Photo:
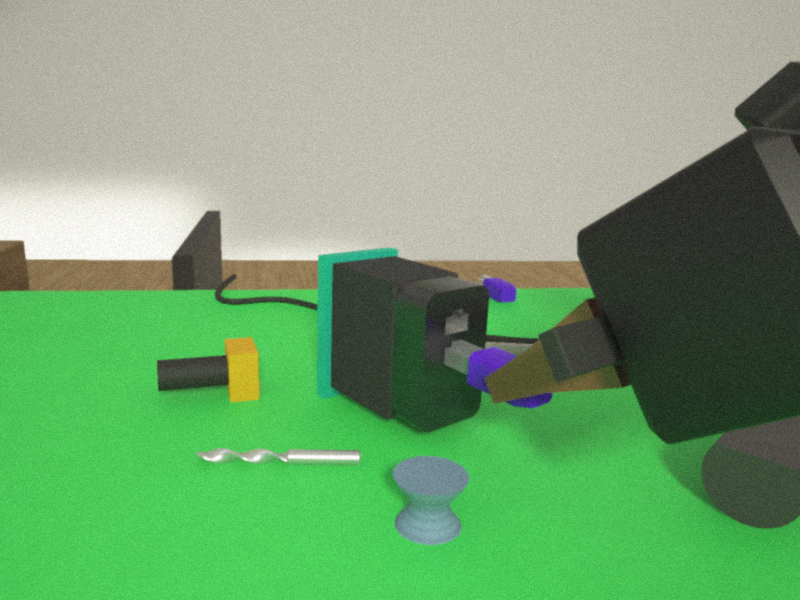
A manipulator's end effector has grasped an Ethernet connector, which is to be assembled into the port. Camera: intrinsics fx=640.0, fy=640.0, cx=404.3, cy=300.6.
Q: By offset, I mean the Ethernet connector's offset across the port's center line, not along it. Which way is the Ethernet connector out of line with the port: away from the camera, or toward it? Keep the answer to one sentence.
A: It is out of line away from the camera.
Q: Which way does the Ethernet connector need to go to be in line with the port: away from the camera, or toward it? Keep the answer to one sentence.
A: It needs to go toward the camera.
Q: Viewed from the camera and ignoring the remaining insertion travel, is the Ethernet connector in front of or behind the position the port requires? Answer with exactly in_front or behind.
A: behind
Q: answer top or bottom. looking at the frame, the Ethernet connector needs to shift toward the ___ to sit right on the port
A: top
